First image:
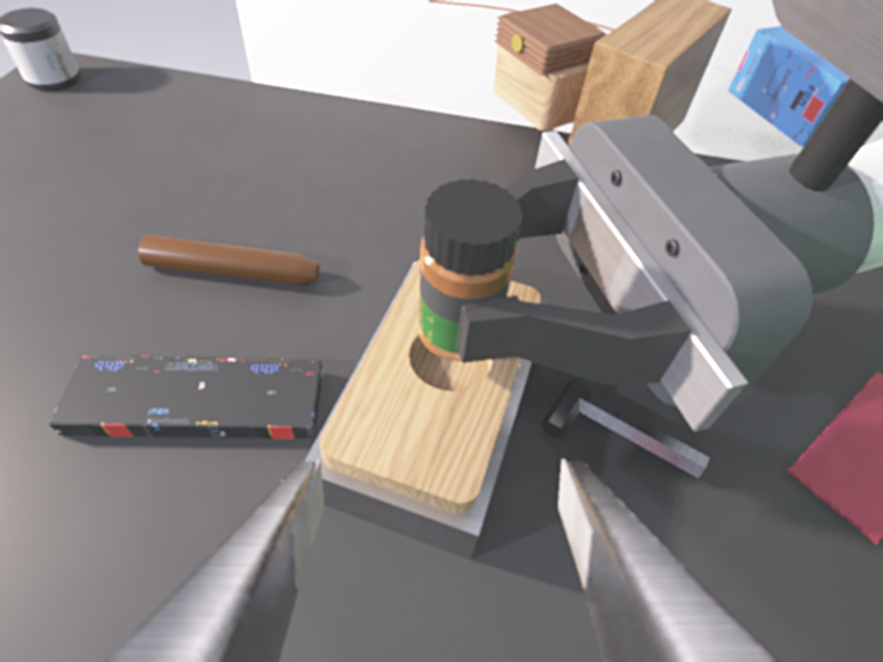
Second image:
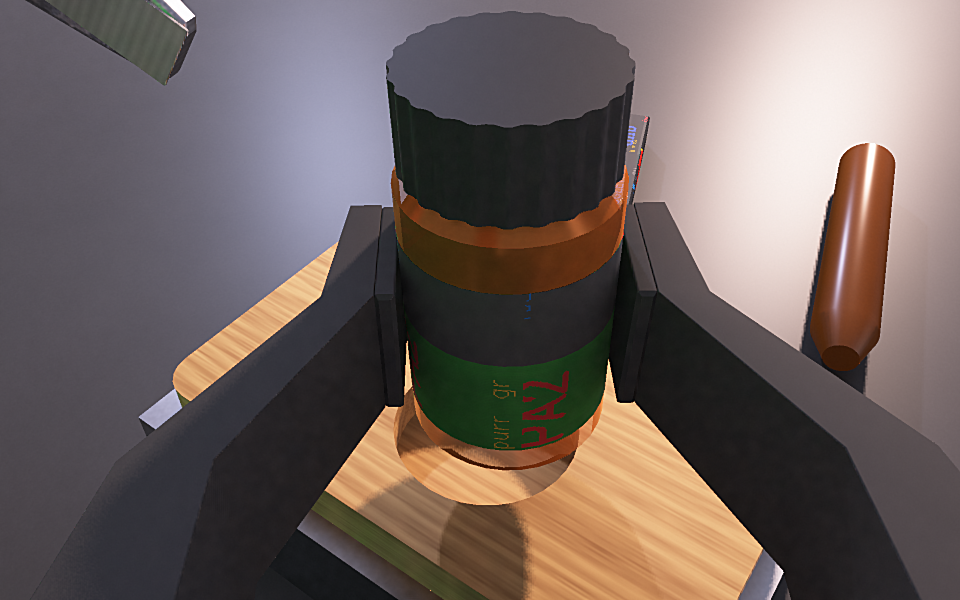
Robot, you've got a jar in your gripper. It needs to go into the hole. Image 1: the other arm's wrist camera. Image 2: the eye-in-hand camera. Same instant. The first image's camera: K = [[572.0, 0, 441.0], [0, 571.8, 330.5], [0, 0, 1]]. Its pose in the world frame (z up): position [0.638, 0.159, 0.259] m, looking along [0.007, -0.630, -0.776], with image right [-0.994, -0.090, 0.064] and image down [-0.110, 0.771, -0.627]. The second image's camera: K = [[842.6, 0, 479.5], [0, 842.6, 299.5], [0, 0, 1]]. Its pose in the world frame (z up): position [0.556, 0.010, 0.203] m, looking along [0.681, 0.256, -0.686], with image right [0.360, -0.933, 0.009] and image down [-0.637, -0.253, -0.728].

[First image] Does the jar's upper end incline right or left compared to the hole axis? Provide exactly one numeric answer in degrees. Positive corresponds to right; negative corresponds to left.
-1
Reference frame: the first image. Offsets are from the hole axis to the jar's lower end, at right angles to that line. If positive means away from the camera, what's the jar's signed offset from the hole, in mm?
+4.0 mm
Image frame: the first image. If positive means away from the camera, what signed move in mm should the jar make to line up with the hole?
-4.0 mm
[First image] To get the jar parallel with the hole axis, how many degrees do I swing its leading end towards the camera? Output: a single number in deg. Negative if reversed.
2
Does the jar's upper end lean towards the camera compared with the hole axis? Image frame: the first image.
yes
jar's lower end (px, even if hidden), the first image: [458, 331]
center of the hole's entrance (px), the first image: [450, 356]
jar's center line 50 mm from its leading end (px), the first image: [472, 221]
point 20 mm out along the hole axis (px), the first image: [455, 319]
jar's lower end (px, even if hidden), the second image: [508, 402]
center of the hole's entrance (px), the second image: [486, 425]
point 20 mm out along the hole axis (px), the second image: [488, 337]
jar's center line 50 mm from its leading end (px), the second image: [509, 97]
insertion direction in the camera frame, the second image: [-0.01, 0.73, 0.69]
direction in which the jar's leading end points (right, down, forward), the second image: [0.02, 0.74, 0.67]
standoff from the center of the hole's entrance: 9.4 mm
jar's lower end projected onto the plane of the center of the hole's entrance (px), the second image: [506, 441]
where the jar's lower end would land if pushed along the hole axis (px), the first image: [456, 347]
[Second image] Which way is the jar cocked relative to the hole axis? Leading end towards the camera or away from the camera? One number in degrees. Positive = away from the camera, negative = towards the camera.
-1
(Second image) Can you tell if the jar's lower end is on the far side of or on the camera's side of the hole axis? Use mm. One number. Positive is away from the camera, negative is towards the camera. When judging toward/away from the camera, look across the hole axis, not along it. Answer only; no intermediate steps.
-2.9
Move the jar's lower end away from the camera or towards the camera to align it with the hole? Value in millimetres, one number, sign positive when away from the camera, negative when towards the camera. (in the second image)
2.9
